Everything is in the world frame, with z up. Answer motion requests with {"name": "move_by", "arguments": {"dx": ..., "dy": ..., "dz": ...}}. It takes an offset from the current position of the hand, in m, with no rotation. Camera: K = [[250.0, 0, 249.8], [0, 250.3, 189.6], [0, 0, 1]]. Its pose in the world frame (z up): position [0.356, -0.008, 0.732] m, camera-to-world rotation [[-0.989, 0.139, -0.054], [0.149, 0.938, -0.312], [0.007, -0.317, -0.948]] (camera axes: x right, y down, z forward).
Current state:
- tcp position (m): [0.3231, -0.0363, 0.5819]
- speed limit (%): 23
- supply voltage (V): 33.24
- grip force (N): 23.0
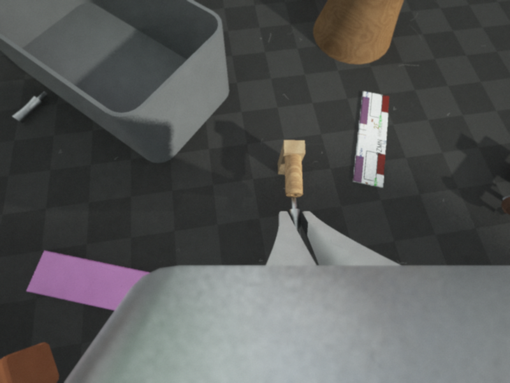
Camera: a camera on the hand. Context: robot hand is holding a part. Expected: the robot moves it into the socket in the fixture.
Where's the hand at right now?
[0.3231, -0.0363, 0.5819]
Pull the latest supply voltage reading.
33.24 V
